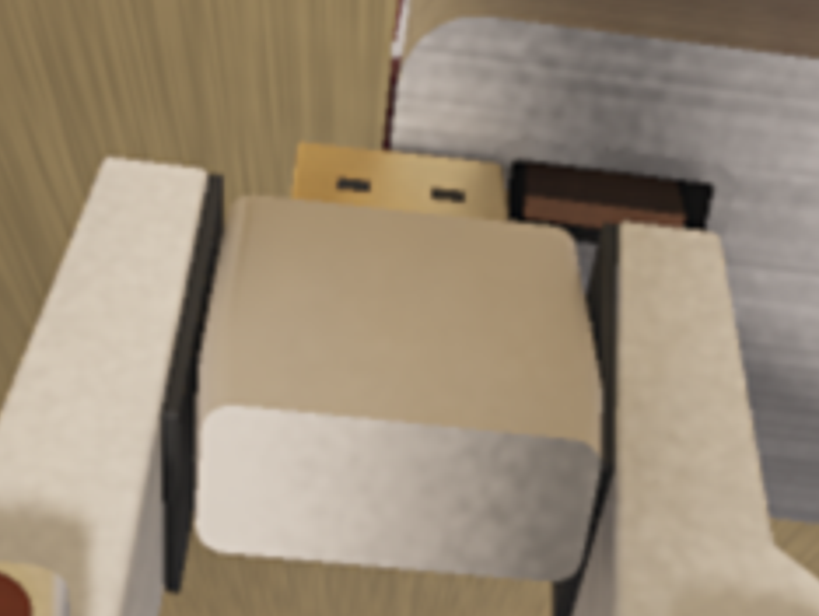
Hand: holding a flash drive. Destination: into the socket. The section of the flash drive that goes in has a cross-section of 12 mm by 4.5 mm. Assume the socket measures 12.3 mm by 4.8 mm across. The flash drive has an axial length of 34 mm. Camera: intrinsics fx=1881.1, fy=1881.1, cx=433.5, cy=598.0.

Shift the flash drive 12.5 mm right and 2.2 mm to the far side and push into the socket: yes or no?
No. Swing the flash drive's tail end 2 degrees left, pivoting on its tip. Then make that move, and push it straight in.
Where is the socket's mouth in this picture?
[607, 208]
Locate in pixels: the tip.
[396, 187]
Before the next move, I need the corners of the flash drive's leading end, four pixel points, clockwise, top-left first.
[298, 140], [502, 162], [492, 233], [292, 212]
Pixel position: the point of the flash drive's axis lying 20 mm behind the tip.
[396, 344]
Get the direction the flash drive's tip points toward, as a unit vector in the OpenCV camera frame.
[-0.02, -0.57, 0.82]
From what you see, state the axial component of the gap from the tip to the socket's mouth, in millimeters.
1.5 mm
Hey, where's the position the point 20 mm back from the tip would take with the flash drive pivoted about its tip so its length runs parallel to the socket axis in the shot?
[380, 337]
